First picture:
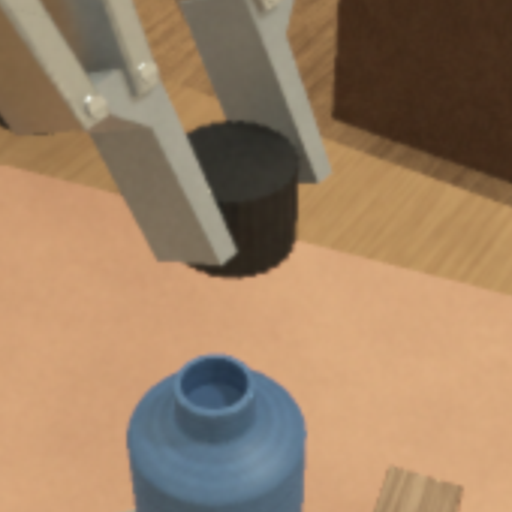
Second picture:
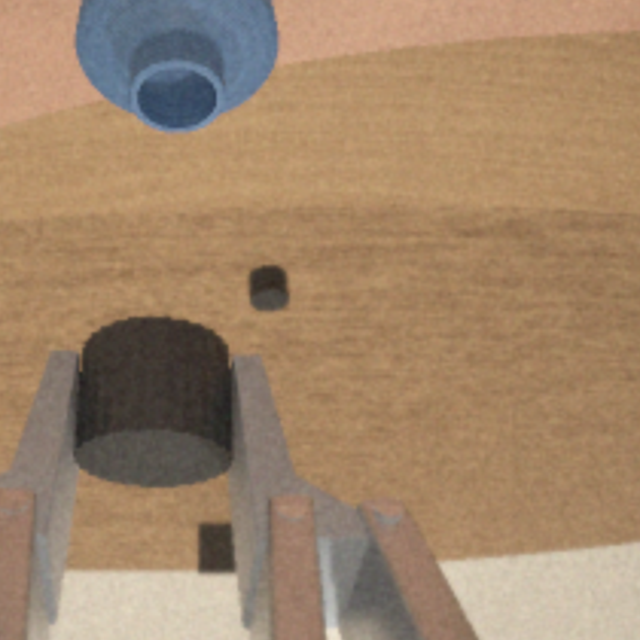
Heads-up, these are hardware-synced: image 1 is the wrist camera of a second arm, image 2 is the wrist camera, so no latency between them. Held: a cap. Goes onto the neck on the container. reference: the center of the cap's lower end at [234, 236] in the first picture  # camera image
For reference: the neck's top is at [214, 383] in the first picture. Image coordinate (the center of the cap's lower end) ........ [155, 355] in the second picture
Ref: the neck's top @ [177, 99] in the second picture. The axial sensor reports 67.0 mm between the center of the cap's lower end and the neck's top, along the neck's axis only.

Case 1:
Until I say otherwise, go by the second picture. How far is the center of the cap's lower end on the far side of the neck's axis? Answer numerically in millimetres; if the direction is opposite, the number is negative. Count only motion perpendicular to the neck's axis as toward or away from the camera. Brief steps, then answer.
The second picture: leading end at [155, 355], neck at [177, 99]
The first picture: leading end at [234, 236], neck at [214, 383]
Let g be the gap along the axis, d the offset away from the second picture's camera, and s the offset to the right in the second picture
s ≈ -4.0 mm
In the second picture it looks 52.0 mm out along the axis: 0.64 g + 0.77 d + 0.01 s = 52.0
In the first picture it looks 35.7 mm out along the axis: 0.65 g - 0.5 d + 0.57 s = 35.7
Solving: g = 67.4 mm, d = 11.6 mm
Answer: 11.6
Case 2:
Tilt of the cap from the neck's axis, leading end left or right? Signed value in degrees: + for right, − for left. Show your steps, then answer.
Leading end at [155, 355]
20 mm back along its center line: [153, 445]
If it were straight, that would be at [153, 445]
The difference has a component of 0.0 px left
At about 5.14 px/mm, that's 0.0 / 5.14 = 0.0 mm
Its tail end leans asin(0.0 / 20) = 0° that way
Answer: 0
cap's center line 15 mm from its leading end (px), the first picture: [233, 188]
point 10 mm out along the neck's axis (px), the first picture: [213, 360]
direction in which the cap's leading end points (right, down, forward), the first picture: [0.02, 0.71, 0.70]
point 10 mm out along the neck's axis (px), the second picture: [177, 125]
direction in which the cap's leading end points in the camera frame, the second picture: [0.02, -0.88, 0.47]
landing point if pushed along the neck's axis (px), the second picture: [161, 133]
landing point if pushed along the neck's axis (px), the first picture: [237, 410]
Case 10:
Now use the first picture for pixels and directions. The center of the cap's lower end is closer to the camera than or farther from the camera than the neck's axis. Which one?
closer
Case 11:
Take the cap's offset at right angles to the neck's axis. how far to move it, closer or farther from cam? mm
farther, 10.7 mm
